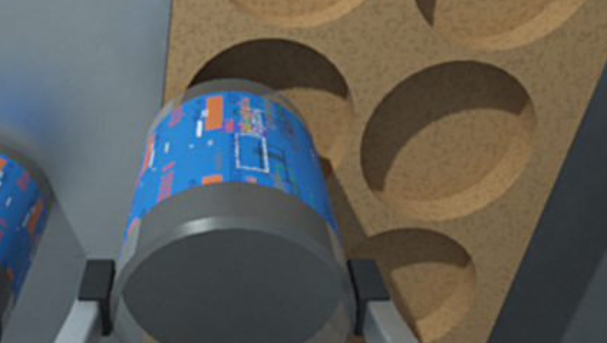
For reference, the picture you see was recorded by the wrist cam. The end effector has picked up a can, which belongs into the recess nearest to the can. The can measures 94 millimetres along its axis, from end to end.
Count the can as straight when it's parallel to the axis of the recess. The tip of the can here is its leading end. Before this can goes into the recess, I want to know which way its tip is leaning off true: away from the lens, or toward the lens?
Toward the lens
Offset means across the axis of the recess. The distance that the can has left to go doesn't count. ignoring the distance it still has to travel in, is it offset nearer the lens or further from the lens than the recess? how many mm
further from the lens, 9.5 mm
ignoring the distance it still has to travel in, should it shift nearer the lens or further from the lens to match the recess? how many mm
nearer the lens, 9.5 mm
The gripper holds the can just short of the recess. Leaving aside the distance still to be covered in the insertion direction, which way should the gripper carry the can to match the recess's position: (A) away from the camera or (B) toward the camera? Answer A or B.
B
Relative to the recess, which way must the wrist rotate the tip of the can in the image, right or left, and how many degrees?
Left, 2 degrees
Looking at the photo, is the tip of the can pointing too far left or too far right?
It's pointing too far right.
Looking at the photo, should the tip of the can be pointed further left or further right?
It should be pointed further left.
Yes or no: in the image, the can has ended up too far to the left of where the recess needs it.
Yes
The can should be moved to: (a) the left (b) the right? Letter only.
b
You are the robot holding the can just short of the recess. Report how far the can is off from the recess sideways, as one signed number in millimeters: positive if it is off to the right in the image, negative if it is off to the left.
-15.0 mm
